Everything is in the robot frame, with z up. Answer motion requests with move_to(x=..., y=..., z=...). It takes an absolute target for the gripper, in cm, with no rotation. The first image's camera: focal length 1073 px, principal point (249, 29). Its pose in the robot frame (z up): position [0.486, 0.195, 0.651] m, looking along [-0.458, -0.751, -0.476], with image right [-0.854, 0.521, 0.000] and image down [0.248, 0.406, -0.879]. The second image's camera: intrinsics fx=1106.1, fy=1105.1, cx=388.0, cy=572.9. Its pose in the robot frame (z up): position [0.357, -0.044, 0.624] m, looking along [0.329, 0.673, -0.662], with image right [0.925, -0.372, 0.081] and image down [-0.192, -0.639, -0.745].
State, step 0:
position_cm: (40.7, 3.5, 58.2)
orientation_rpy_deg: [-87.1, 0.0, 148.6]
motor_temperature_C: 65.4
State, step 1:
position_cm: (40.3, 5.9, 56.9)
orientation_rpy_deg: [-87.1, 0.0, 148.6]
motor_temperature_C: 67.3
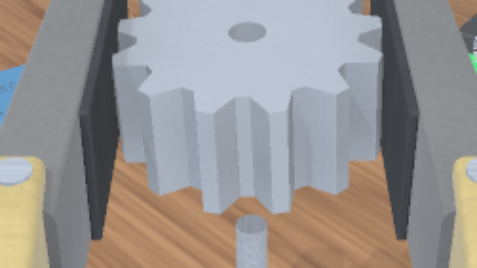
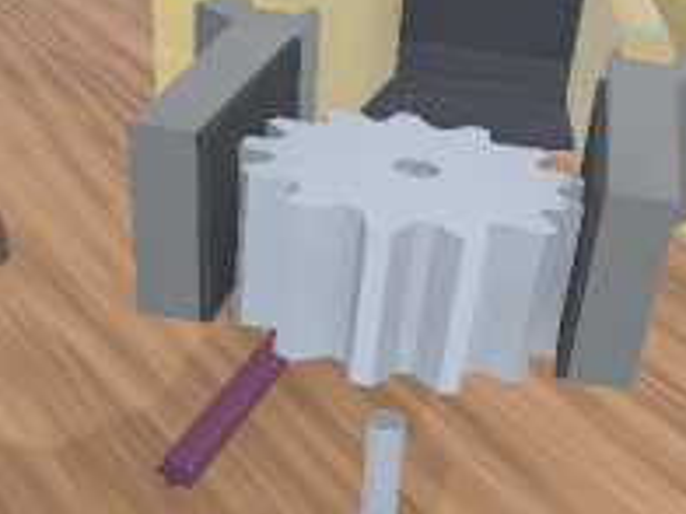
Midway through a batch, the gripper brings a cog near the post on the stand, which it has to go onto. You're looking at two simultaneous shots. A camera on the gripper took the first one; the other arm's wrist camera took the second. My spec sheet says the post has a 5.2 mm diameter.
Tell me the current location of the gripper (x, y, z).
(40.3, 5.9, 56.9)
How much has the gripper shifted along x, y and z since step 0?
(-0.4, 2.4, -1.3)
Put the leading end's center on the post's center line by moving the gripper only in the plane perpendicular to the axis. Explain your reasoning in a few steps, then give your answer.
Now at (40.3, 5.9, 56.9)
Move by (0.1, 0.2, 0.0)
x: 40.3 + 0.1 = 40.4
y: 5.9 + 0.2 = 6.1
z: 56.9 + 0.0 = 56.9
So: move_to(x=40.4, y=6.1, z=56.9)
